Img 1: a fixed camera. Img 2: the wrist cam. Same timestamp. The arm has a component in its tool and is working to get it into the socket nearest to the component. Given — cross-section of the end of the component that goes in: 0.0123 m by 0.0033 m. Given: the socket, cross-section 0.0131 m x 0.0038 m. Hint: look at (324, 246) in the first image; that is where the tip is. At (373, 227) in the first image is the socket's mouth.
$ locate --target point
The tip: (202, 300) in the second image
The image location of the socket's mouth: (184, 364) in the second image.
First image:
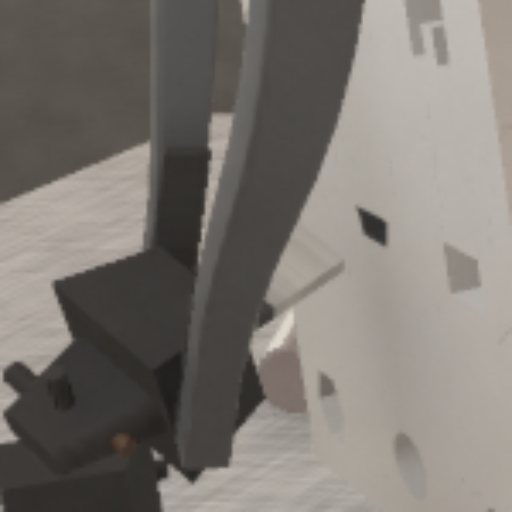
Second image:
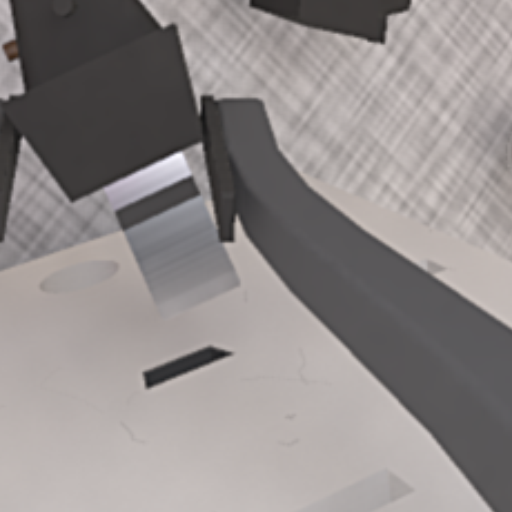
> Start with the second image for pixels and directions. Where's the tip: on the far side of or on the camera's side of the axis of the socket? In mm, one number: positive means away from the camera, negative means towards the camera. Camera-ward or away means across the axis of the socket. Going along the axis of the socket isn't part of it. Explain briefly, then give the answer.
The second image: tip at (202, 300), socket at (184, 364)
The first image: tip at (324, 246), socket at (373, 227)
Let g be the gap along the axis, d the offset away from the second image's camera, and s the offset to the right in the second image
s ≈ 4.1 mm
In the second image it looks 7.8 mm out along the axis: 0.89 g + 0.46 d - 0.01 s = 7.8
In the first image it looks 1.2 mm across the axis (down is positive): 0.78 d - 0.62 s = 1.2
Solving: g = 6.3 mm, d = 4.8 mm
So: 4.8
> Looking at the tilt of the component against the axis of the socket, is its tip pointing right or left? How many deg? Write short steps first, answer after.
Tip at (202, 300)
30 mm back along its center line: (114, 105)
If it were straight, that would be at (168, 95)
The difference has a component of 55.8 px left
At about 6.97 px/mm, that's 55.8 / 6.97 = 8.0 mm
Its back end leans asin(8.0 / 30) = 15° that way, so its tip points right
So: right, 15°
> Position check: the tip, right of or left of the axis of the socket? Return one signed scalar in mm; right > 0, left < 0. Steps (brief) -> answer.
Tip at (202, 300), socket at (184, 364)
Gap along the axis ≈ 6.3 mm
Pushed straight in, it lands at (209, 343)
Its miss has a component of 29.1 px right
Scale that way ≈ 7.12 px/mm
Offset = 29.1 / 7.12 = 4.1 mm
So: 4.1
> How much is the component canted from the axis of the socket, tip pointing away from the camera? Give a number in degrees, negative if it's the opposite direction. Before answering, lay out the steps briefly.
If it were straight, the component would be seen about 65° from end-on
It's seen about 79° from end-on
Its back end leans 79 - 65 = 14° away from the camera, so its tip points towards the camera
So: -14
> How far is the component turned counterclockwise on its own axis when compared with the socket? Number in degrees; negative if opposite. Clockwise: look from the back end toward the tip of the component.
-25
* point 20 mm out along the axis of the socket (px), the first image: (245, 257)
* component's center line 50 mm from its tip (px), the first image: (46, 434)
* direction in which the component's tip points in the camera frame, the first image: [0.71, -0.51, 0.48]
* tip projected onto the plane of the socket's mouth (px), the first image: (363, 237)
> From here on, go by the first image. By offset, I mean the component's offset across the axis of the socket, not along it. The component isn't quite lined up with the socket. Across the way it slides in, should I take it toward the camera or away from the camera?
toward
